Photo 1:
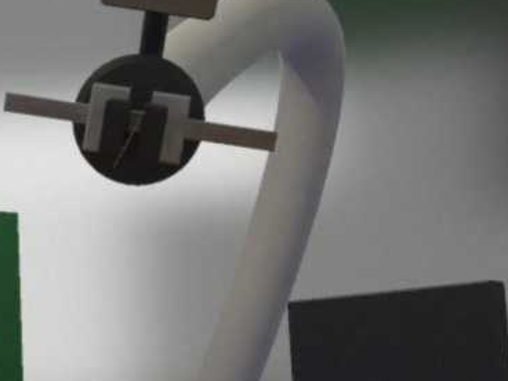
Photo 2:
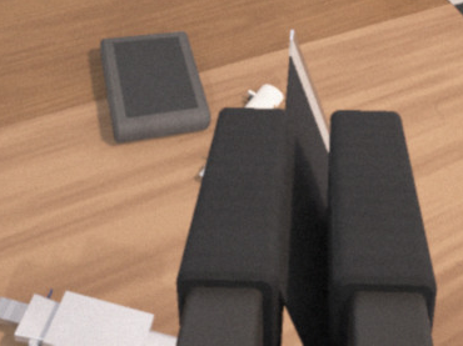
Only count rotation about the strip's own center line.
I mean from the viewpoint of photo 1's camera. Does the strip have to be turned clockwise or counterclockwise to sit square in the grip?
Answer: counterclockwise

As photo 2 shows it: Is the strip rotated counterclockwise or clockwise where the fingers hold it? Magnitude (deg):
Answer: 19° counterclockwise

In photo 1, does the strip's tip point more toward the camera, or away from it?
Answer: toward
